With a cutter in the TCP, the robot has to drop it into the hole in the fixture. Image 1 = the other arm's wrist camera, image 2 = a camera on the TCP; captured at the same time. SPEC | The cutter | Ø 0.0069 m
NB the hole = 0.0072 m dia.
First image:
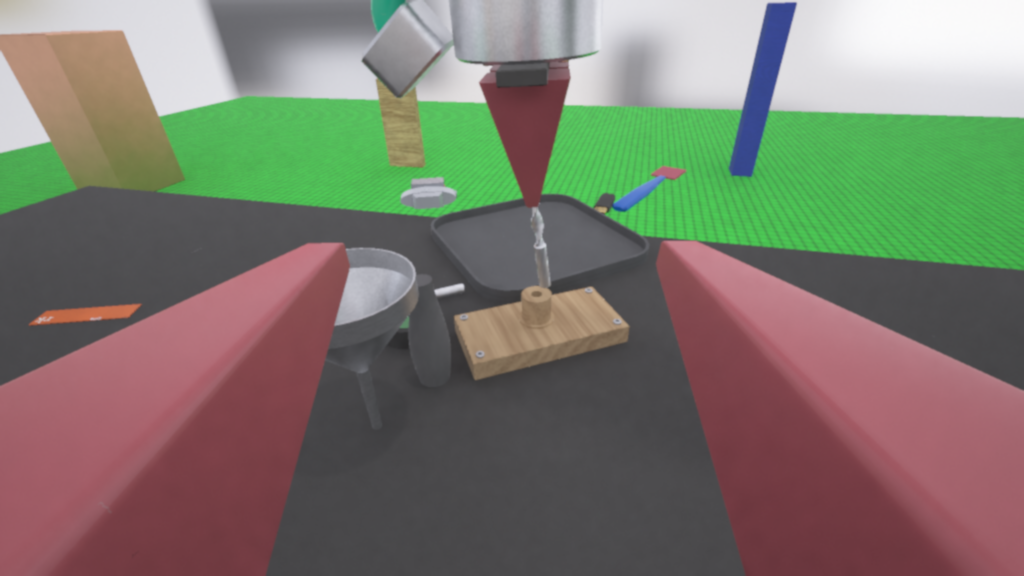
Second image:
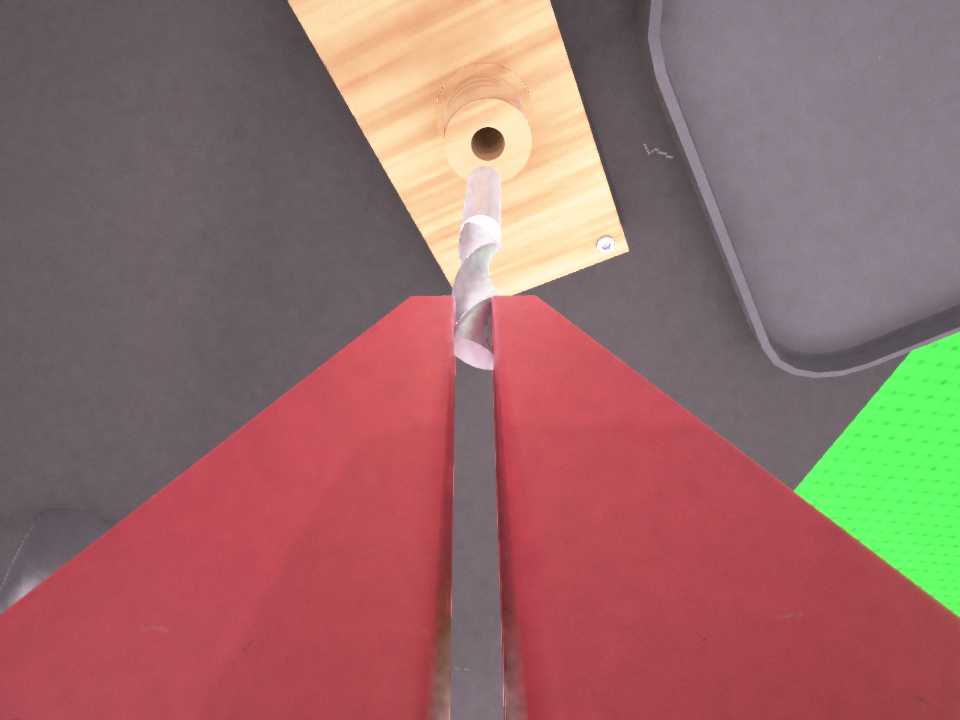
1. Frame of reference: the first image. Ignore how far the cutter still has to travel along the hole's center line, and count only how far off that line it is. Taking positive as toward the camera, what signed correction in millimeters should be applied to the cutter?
-1 mm
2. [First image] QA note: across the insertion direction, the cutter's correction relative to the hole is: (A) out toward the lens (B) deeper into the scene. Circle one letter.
B
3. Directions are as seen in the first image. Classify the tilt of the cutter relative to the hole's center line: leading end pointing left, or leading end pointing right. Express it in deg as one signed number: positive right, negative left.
7
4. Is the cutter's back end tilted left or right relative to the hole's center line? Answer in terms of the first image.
left
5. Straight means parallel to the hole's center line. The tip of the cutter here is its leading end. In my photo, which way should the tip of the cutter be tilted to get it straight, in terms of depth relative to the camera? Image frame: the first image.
Toward the camera
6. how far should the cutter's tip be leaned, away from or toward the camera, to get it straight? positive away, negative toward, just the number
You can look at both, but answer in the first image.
-3°
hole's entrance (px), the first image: (536, 294)
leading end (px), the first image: (545, 285)
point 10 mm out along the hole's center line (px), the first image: (536, 280)
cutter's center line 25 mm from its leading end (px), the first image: (540, 250)
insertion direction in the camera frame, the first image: [0.02, 0.85, 0.53]
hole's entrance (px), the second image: (487, 144)
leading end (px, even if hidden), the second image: (484, 181)
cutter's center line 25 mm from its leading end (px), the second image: (481, 227)
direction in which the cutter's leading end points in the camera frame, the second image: [0.01, -0.56, 0.83]
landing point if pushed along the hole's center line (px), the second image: (482, 167)
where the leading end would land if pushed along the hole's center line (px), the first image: (544, 295)
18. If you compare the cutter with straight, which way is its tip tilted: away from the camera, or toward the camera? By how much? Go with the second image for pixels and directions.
Away from the camera, 7 degrees
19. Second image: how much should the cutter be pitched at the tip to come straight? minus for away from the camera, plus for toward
+7°
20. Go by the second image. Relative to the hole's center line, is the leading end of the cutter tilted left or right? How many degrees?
3 deg right
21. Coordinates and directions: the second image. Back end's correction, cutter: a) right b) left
a
